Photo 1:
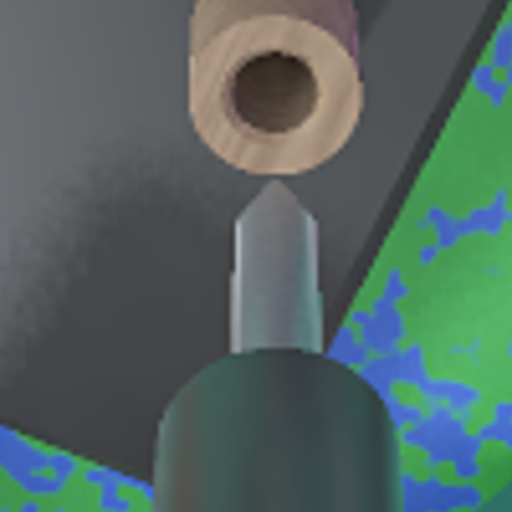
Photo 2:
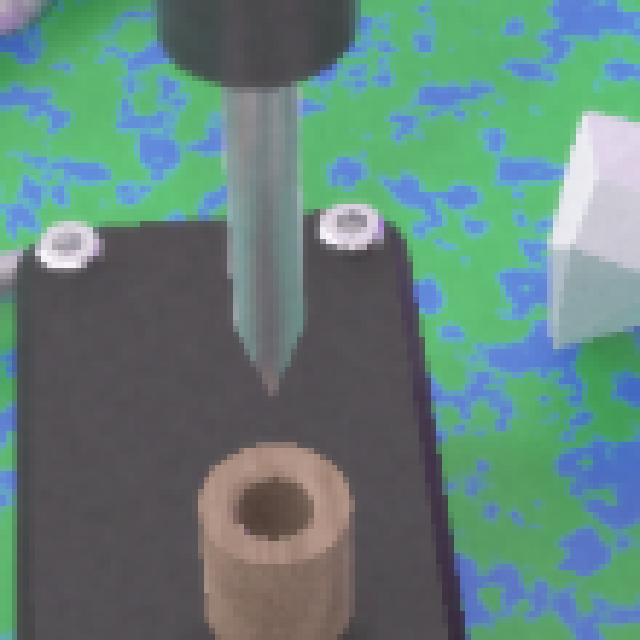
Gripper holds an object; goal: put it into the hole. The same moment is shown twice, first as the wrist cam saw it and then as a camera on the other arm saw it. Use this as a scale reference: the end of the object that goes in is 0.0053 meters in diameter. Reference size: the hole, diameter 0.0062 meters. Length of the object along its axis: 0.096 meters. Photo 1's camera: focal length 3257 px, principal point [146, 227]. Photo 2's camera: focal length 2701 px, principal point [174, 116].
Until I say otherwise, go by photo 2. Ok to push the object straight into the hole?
Yes. It's lined up and straight, so slide it straight in.
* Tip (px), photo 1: [275, 184]
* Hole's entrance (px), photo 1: [274, 96]
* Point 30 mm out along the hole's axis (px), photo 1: [276, 280]
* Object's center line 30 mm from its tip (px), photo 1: [277, 394]
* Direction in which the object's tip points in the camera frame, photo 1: [0.03, -0.42, 0.91]
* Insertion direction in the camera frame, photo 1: [0.03, -0.42, 0.91]
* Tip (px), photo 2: [272, 388]
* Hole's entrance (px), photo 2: [274, 503]
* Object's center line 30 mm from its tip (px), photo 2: [260, 101]
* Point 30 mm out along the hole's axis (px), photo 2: [263, 243]
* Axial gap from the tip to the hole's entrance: 14.4 mm
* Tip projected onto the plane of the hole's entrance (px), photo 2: [277, 507]
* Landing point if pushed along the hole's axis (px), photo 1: [274, 101]
